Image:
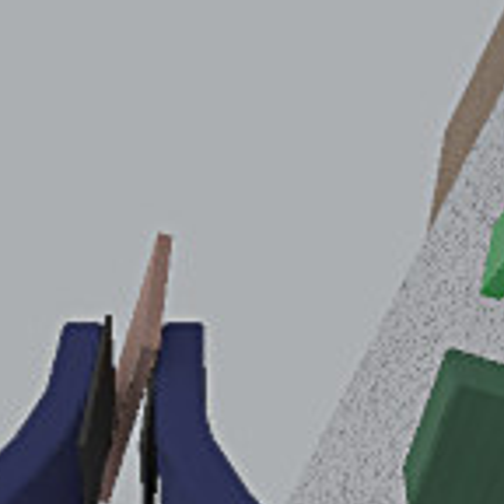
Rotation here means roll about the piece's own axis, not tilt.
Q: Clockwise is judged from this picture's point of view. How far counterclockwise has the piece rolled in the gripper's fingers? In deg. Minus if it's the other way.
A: -18
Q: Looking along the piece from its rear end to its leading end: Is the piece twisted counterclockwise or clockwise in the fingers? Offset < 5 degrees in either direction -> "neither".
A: Clockwise
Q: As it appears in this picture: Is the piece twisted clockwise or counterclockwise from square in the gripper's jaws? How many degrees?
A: 18 degrees clockwise
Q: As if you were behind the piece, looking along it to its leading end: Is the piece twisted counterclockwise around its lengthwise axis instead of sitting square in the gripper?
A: No
